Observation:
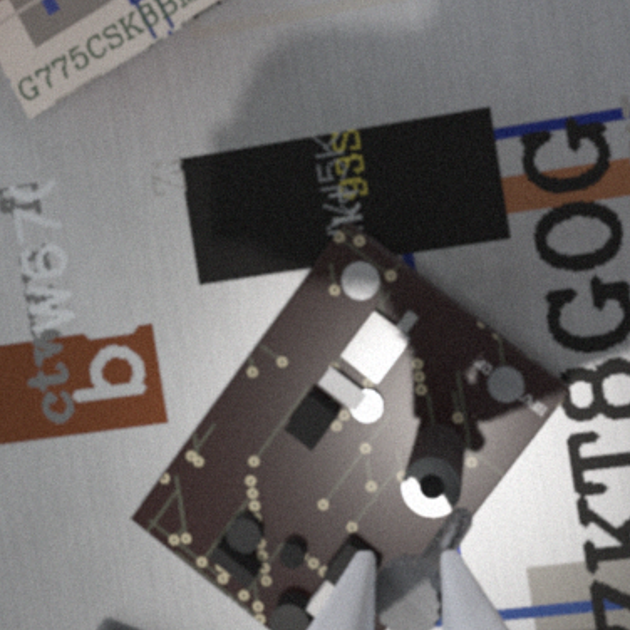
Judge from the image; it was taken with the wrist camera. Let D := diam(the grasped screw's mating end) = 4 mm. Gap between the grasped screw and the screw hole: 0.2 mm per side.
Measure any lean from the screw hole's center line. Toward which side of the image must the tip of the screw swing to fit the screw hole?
Left
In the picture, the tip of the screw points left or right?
right
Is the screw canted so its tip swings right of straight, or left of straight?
Right
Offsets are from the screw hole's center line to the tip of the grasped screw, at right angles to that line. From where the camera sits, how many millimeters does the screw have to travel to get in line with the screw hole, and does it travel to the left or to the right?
5.6 mm, to the left
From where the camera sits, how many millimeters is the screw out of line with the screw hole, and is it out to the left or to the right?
5.6 mm, to the right
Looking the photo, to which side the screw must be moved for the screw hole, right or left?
Left
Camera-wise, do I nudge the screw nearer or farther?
nearer
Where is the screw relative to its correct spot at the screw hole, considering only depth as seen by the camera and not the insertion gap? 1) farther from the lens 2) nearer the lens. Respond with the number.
1
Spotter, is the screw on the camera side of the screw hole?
No
